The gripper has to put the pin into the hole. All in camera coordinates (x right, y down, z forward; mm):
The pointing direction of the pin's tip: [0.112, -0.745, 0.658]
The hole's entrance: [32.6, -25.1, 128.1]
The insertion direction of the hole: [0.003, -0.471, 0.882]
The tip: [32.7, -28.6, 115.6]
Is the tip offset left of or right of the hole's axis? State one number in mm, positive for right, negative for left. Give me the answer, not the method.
0.1
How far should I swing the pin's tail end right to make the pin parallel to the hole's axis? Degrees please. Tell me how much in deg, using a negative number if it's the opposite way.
6.3
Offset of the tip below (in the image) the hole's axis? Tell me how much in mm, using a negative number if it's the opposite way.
-9.0
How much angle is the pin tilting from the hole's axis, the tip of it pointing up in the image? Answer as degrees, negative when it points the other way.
20.3
